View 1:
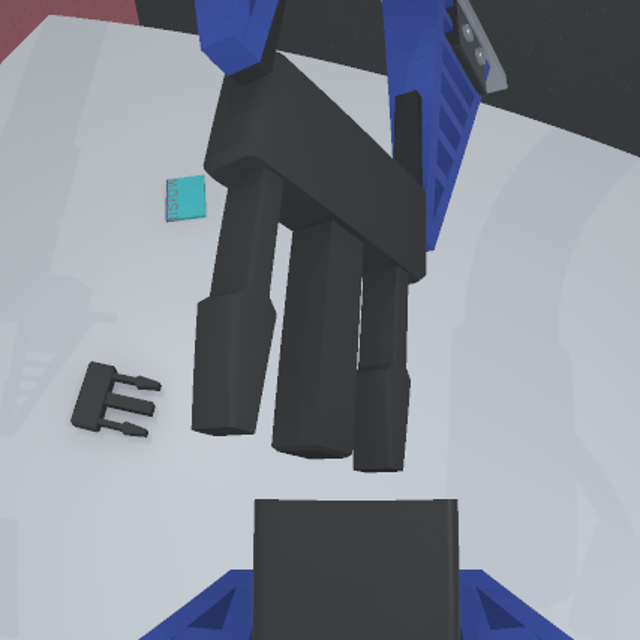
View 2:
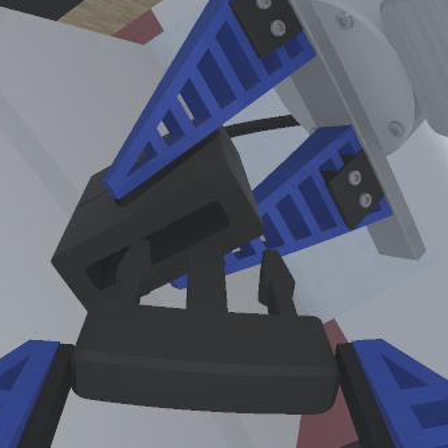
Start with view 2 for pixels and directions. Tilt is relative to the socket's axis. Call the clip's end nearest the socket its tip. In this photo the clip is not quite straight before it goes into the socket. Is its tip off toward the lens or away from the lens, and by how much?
Away from the lens, 2°

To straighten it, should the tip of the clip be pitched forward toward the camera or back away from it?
The tip should be pitched forward toward the camera.

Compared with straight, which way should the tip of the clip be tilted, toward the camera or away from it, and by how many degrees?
Toward the camera, 2°

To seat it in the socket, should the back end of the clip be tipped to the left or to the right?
right

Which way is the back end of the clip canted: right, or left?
It's canted left.

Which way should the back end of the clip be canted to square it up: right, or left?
It should be canted right.

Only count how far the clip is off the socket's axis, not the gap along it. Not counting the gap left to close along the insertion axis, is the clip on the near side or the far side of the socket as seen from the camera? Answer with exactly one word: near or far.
near

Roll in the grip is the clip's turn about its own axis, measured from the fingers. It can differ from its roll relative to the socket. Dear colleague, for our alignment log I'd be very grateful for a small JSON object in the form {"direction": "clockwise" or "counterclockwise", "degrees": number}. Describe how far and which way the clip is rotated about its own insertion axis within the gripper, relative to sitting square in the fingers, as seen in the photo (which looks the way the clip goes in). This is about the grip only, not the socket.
{"direction": "clockwise", "degrees": 5}

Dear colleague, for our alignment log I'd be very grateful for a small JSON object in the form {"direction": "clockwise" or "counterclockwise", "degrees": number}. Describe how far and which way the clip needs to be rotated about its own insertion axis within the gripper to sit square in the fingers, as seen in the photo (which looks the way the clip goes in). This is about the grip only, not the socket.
{"direction": "counterclockwise", "degrees": 5}

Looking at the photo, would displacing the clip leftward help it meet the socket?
Yes

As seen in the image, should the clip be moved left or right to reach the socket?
Left

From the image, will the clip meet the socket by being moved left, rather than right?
Yes

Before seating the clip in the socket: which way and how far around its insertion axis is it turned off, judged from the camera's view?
clockwise 35°

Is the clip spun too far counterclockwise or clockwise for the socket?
Clockwise
